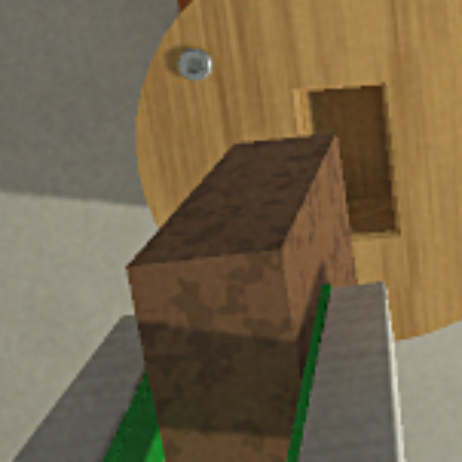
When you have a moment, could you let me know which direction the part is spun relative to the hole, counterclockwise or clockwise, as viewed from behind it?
Counterclockwise

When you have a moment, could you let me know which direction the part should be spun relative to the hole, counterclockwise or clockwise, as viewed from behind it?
Clockwise

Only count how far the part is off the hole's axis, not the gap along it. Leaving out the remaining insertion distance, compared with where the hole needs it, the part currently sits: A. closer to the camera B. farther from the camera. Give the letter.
A

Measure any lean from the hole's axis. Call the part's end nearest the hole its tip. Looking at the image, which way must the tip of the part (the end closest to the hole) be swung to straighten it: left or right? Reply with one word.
left

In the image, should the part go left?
No

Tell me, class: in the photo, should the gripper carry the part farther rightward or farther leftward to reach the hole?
It should carry it farther rightward.

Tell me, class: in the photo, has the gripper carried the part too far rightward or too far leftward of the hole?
It has carried it too far leftward.

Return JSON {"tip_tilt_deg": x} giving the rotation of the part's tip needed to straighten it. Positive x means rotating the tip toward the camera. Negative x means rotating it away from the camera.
{"tip_tilt_deg": 2}

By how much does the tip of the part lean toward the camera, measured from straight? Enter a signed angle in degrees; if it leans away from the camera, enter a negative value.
-2°
